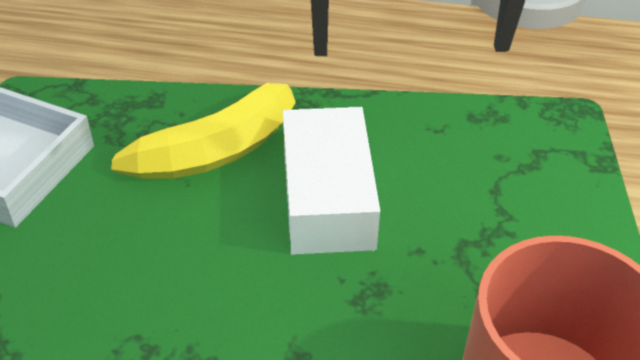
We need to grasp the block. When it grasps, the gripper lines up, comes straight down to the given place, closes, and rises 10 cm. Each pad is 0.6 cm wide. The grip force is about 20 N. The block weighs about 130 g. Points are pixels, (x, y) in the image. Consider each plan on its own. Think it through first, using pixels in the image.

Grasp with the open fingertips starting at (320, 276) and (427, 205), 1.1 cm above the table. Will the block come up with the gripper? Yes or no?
Way in: clear.
The fingers overlap it by 2.2 cm from their tips.
They meet a corner or a slope.
That's too steep for friction to hold.
Answer: No

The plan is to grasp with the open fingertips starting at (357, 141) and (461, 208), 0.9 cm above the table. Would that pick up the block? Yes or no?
Way in: a finger hits the block at (355, 107).
Answer: No

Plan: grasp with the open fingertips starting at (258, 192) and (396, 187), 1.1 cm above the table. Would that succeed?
Way in: clear.
The fingers overlap it by 2.2 cm from their tips.
Width at the pads: 4.9 cm
Once gripped, the pads press on it head-on.
Weight: about 130 g
Center of mass: (328, 177), 0.6 cm horizontally from the middle of where it's gripped
The pads can hold that.
Answer: Yes

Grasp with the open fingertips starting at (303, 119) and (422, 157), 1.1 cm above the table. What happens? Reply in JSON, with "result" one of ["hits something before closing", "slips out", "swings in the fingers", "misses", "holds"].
Way in: clear.
The fingers overlap it by 2.2 cm from their tips.
They meet a corner or a slope.
That's too steep for friction to hold.
Answer: {"result": "slips out"}

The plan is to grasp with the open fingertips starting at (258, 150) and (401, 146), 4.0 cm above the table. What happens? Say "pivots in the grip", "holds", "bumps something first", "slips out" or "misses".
Way in: clear.
Between the pads: nothing. They close 0.7 cm short of it.
Answer: misses
